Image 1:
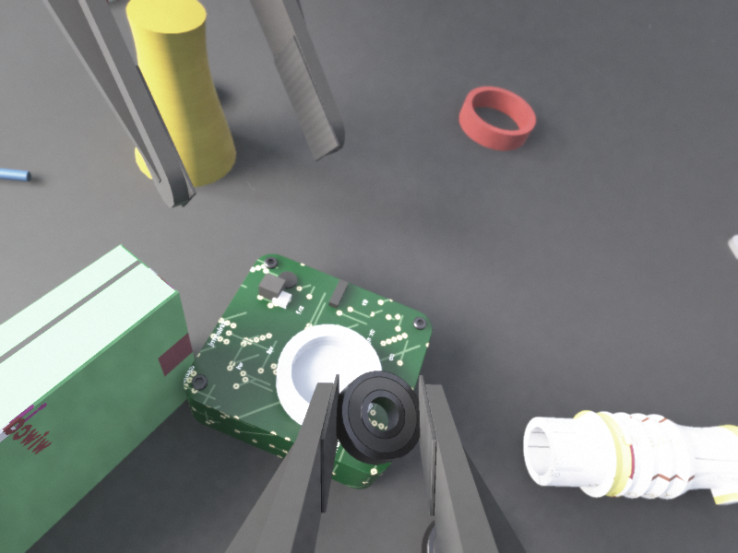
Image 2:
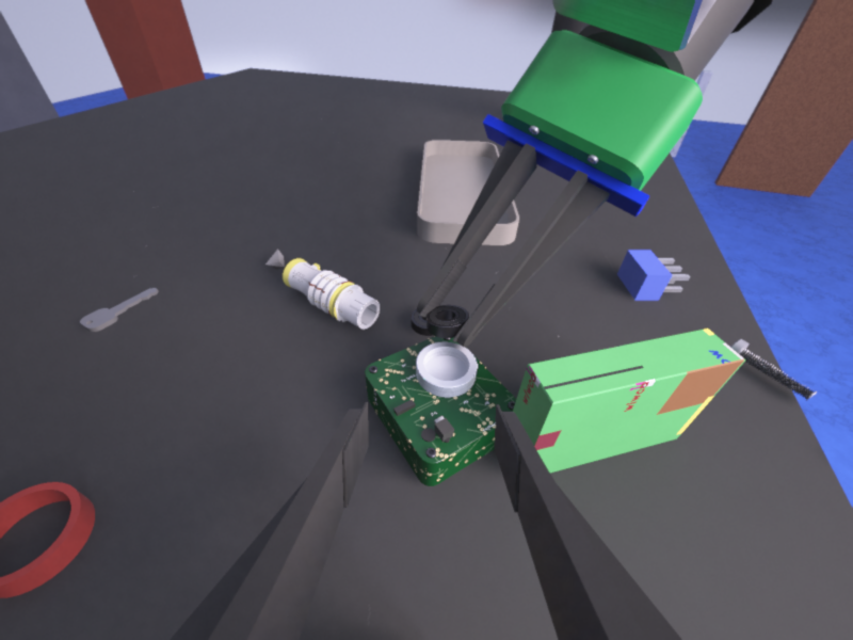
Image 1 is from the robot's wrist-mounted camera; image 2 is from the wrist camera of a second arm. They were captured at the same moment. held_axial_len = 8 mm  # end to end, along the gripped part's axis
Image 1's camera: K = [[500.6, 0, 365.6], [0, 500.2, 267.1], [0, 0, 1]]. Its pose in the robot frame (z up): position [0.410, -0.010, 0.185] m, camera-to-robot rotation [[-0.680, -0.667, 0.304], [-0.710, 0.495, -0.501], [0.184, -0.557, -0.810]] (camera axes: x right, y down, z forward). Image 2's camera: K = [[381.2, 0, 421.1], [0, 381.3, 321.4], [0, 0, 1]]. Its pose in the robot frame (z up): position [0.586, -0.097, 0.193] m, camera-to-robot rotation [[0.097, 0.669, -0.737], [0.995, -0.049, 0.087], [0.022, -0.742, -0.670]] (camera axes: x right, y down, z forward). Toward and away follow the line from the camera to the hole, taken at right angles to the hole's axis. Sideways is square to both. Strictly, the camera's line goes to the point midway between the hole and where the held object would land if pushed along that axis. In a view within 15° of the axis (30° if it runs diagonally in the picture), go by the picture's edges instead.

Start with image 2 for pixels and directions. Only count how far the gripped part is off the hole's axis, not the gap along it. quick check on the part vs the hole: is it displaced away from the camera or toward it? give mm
away from the camera, 21 mm
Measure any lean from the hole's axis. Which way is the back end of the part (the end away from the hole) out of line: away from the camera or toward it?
Away from the camera
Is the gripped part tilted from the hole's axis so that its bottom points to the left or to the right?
right
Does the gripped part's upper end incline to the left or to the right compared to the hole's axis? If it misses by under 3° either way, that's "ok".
left
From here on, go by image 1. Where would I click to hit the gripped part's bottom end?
(373,419)
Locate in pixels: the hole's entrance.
(330,371)
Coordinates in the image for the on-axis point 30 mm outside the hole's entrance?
(344,328)
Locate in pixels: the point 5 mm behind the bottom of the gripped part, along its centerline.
(379,415)
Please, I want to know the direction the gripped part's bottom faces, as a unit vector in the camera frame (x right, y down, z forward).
[-0.36, 0.46, 0.81]
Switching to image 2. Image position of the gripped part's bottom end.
(448,326)
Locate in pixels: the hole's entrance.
(446,363)
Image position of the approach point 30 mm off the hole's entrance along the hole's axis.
(450,323)
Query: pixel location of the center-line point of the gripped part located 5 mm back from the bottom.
(447,319)
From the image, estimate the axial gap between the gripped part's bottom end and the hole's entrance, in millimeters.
8
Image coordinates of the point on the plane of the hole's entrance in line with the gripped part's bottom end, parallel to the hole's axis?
(447,336)
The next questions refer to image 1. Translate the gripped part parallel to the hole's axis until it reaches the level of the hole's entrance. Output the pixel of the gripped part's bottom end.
(367,427)
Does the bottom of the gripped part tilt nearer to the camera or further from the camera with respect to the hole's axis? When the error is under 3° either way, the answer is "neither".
neither
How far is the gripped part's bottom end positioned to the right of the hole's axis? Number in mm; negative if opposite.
18
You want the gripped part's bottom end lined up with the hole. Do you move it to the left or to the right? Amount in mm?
18 mm left
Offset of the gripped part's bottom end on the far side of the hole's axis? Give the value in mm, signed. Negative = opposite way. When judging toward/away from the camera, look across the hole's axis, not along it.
-12
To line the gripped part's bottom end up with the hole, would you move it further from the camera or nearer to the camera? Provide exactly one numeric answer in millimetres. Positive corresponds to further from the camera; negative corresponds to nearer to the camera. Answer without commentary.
12
